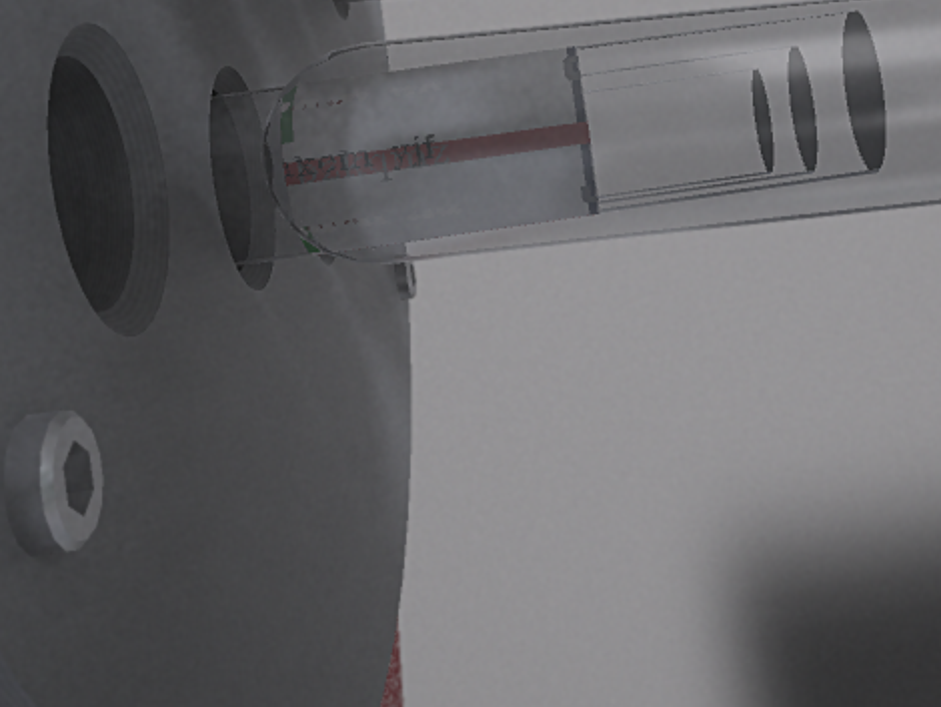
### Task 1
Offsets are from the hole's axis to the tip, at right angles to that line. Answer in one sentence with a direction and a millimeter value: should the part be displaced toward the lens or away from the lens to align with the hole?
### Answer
It should be displaced 4 mm toward the lens.

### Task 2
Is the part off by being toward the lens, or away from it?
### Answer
Away from the lens, 4 mm.

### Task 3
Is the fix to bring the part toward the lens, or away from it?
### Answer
Toward the lens, 4 mm.

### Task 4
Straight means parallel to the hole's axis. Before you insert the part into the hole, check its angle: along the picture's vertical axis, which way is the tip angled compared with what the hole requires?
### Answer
Up
